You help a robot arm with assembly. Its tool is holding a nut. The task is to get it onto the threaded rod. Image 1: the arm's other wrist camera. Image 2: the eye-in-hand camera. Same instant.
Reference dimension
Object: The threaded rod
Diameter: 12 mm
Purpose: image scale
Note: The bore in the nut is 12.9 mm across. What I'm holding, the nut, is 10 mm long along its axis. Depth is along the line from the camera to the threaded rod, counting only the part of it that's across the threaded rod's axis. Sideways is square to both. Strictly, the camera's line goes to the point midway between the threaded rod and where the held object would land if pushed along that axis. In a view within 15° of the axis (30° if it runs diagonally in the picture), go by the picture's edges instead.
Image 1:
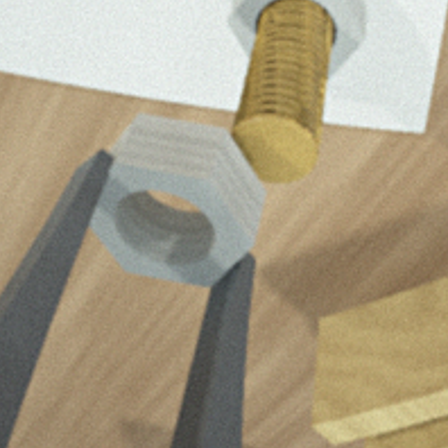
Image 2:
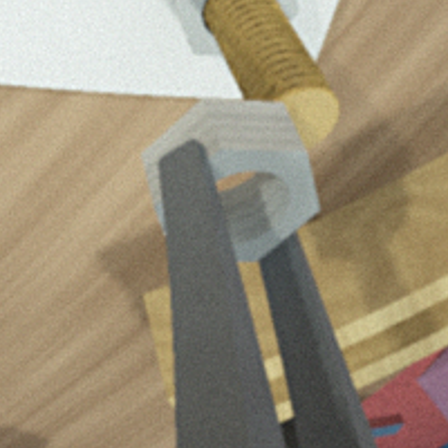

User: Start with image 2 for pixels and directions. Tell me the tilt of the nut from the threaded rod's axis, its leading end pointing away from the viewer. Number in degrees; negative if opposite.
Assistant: +2
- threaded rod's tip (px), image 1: (273, 152)
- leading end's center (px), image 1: (182, 175)
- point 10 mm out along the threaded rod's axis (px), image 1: (263, 205)
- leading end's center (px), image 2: (221, 156)
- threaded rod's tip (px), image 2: (301, 122)
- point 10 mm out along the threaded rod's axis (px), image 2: (326, 170)
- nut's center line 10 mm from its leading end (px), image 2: (239, 208)
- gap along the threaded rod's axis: 2.7 mm
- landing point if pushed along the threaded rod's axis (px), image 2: (216, 143)
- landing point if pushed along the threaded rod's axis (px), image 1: (186, 162)

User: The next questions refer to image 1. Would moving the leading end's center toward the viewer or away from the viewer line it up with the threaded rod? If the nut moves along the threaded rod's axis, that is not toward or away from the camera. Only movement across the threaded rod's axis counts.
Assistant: toward
